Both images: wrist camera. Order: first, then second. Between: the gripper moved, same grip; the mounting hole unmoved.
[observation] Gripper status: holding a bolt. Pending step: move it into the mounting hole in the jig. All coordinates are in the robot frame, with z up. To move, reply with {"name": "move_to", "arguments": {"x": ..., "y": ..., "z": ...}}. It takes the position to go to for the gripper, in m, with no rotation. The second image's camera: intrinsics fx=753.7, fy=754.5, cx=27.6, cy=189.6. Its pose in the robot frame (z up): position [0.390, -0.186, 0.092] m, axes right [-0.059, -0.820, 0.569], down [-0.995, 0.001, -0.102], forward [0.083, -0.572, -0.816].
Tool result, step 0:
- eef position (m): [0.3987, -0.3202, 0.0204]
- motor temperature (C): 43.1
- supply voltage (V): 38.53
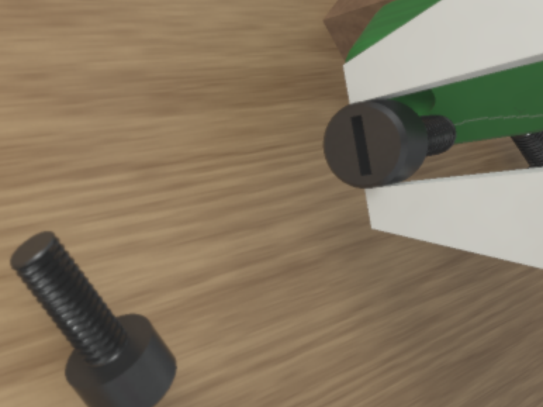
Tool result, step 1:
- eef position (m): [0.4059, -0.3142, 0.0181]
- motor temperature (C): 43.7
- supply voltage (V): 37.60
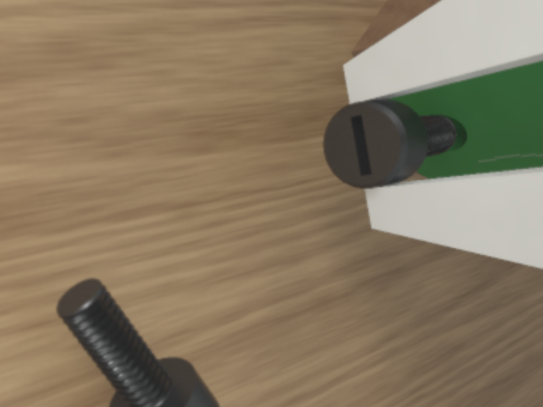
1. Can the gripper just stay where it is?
{"name": "move_to", "arguments": {"x": 0.4059, "y": -0.3142, "z": 0.0181}}
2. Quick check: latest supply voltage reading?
37.60 V
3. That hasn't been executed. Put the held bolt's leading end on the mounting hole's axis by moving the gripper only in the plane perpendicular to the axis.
{"name": "move_to", "arguments": {"x": 0.4049, "y": -0.3150, "z": 0.0180}}
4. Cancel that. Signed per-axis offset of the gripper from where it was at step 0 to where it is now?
[0.0072, 0.0060, -0.0023]
